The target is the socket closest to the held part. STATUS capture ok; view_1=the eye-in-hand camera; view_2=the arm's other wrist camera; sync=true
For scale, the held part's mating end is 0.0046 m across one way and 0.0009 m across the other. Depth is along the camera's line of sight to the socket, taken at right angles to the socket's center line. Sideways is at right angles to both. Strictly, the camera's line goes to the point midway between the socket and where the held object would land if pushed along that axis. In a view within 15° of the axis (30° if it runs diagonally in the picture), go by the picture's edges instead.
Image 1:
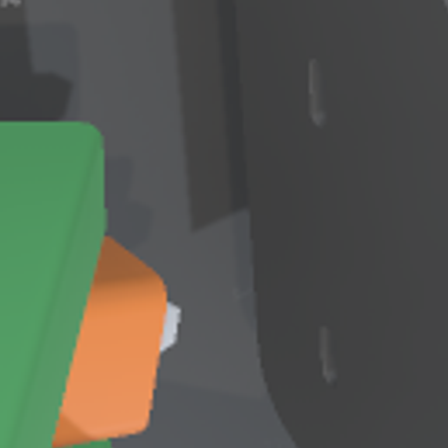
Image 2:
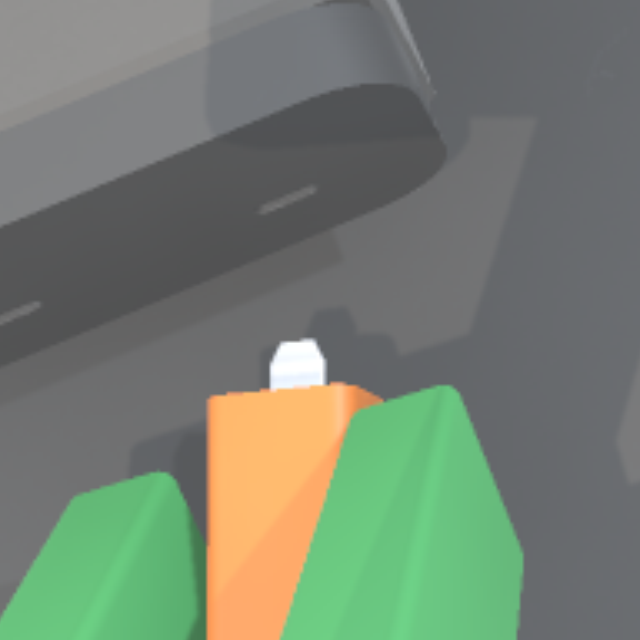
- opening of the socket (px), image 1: [328, 356]
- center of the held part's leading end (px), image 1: [175, 324]
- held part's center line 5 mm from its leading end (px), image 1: [115, 333]
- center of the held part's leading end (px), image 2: [297, 342]
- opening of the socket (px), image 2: [285, 200]
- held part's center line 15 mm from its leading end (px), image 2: [298, 533]
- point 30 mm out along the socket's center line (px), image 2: [418, 562]
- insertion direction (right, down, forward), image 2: [-0.38, -0.87, 0.30]
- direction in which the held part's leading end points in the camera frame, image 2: [-0.06, -0.96, 0.29]
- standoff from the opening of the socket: 9.2 mm
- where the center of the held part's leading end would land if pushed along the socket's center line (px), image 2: [261, 240]
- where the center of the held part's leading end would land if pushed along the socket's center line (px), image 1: [280, 274]
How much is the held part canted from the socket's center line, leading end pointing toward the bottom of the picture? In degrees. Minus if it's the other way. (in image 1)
13.9
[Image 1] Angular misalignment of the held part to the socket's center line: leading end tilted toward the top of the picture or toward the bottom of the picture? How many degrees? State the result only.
down, 13.9°
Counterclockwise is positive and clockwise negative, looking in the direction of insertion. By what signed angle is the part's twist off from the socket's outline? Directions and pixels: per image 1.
+6.3°
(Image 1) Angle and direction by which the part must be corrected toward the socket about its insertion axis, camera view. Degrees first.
6.3° clockwise
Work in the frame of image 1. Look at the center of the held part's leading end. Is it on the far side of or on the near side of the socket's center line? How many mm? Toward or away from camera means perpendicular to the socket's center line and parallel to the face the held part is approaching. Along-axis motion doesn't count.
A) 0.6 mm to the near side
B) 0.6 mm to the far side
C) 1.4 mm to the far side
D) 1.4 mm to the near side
C
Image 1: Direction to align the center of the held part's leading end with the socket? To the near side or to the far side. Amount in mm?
near side, 1.4 mm
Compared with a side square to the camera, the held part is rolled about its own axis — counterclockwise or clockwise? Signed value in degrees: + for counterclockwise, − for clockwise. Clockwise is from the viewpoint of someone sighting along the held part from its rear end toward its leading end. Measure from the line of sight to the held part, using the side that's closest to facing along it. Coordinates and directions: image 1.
-29.6
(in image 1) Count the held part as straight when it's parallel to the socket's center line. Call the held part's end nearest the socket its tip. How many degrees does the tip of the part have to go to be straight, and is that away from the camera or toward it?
13.2°, toward the camera
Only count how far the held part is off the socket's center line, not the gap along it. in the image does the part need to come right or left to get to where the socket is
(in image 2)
right
